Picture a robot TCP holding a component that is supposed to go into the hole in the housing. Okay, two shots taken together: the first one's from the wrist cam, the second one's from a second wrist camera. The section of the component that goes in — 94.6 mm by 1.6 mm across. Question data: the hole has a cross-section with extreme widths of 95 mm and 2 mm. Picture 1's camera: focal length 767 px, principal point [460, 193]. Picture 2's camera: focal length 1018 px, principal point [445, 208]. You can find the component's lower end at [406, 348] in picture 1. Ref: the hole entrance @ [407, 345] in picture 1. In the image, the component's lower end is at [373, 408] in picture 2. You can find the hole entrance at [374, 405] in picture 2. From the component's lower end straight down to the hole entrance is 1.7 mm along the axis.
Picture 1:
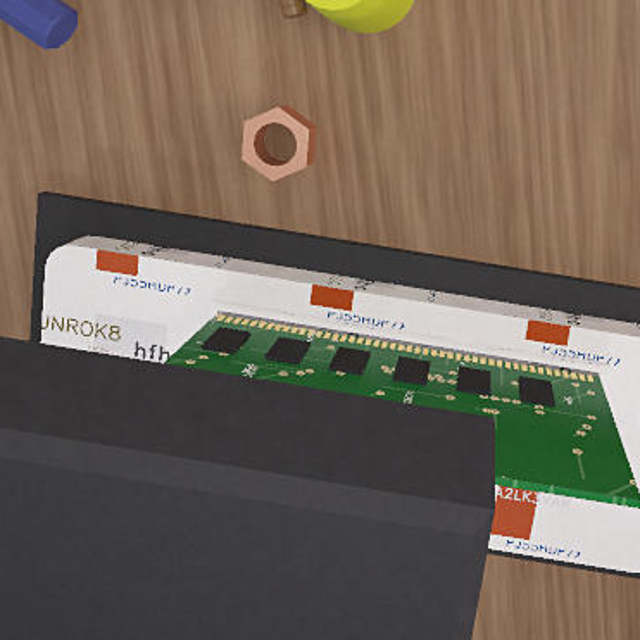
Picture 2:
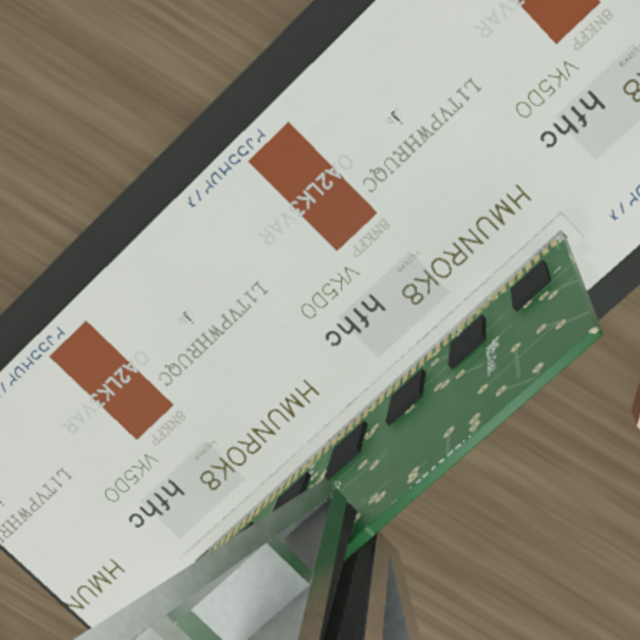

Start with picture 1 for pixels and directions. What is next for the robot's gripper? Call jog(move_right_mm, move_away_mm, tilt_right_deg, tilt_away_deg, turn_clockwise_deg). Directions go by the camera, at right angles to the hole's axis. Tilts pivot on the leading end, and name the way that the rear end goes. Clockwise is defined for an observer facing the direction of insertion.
jog(0.0, 0.0, 0, 0, 0)
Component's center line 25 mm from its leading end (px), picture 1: [394, 392]
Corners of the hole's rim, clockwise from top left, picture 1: [225, 311], [591, 371], [590, 379], [225, 319]
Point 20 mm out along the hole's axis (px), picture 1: [397, 379]
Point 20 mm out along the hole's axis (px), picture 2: [361, 451]
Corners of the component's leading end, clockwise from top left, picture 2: [202, 557], [551, 242], [557, 248], [208, 563]
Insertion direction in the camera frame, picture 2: [0.04, -0.19, 0.98]
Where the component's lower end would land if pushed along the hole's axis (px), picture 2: [374, 405]
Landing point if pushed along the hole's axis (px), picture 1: [407, 345]
